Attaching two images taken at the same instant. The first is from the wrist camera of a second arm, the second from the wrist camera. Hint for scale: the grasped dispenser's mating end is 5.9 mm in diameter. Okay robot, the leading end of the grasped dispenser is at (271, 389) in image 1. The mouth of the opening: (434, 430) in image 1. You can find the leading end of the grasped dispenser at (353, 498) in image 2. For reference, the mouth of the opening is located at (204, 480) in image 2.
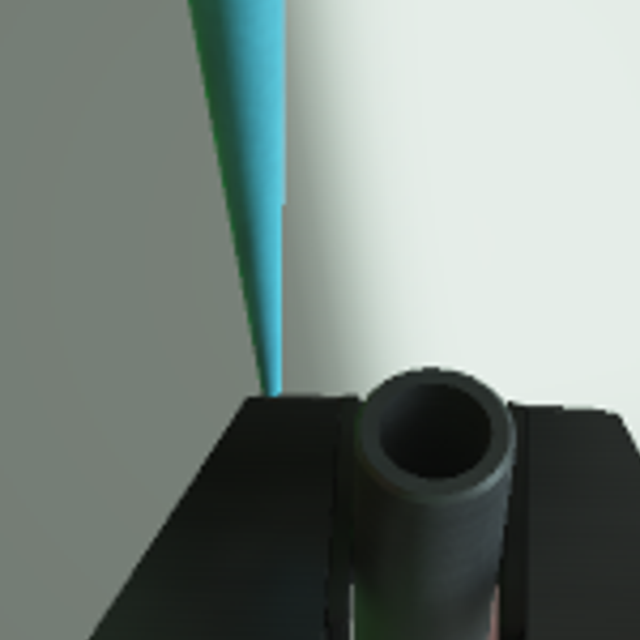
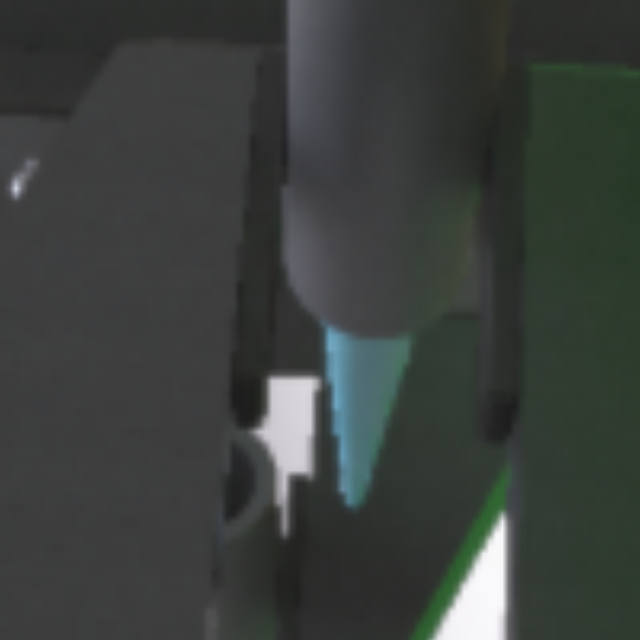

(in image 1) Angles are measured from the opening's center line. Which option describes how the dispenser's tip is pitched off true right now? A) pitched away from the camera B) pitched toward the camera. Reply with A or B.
B

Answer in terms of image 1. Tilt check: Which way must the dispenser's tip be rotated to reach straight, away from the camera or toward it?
The tip must be rotated 8° away from the camera.

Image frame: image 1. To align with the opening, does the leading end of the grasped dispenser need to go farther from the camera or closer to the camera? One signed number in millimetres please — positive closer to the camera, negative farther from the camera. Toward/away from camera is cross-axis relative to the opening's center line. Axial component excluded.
2.0

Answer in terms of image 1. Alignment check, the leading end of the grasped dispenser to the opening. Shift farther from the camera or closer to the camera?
closer

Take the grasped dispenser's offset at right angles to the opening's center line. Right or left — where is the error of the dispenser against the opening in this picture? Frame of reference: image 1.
Left

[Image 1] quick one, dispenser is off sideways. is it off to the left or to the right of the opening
to the left

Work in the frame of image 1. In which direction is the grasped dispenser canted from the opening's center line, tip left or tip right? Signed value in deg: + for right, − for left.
1
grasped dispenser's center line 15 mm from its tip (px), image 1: (254, 199)
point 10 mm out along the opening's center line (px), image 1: (441, 330)
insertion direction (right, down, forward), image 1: [-0.01, 0.63, 0.78]
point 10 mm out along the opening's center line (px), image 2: (197, 408)
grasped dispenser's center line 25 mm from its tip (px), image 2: (367, 357)
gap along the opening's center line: 1.4 mm
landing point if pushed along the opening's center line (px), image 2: (353, 508)
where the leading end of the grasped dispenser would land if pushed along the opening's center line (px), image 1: (272, 403)

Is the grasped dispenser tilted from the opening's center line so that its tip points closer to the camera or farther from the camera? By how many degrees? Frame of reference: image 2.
8 degrees farther

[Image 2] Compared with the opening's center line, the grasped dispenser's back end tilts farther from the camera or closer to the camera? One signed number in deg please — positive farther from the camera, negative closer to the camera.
-8

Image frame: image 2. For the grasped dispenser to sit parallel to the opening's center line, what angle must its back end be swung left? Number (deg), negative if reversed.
1
